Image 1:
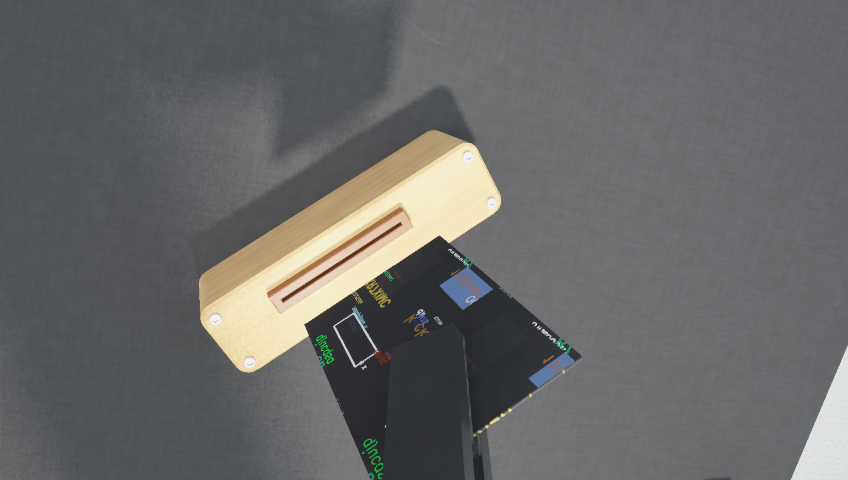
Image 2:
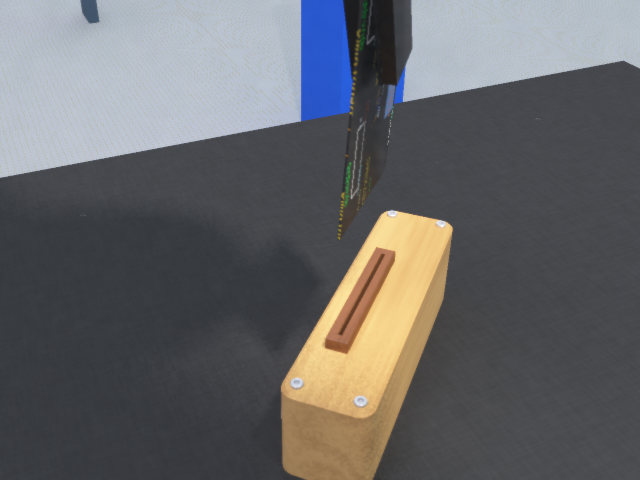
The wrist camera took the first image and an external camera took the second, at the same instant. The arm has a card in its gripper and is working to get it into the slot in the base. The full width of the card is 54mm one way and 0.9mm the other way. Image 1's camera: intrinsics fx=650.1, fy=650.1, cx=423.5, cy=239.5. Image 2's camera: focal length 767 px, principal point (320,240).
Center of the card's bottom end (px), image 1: (373,279)
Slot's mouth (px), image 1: (342,261)
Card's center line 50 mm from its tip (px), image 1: (426,350)
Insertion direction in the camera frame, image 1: [-0.33, -0.28, 0.90]
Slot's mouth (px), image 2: (363,290)
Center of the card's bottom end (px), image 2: (363,202)
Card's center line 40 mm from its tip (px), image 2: (374,102)
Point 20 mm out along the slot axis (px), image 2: (365,248)
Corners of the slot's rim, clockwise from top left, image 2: (381,253), (384,254), (342,333), (338,332)
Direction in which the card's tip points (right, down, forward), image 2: [-0.06, 0.81, 0.58]
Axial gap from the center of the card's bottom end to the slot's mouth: 0.0365 m
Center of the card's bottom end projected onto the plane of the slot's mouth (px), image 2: (358,281)
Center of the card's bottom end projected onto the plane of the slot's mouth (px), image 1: (349,247)
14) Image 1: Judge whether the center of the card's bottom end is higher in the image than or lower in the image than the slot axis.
Higher
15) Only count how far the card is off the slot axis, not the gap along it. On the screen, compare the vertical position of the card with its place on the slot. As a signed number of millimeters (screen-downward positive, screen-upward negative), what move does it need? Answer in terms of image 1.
+5.4 mm
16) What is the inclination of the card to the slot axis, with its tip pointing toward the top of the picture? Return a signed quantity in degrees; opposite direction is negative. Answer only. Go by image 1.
+3
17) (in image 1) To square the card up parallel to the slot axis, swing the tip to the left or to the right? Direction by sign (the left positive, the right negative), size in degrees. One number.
-2
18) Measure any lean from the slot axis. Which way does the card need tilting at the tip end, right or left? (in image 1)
Right
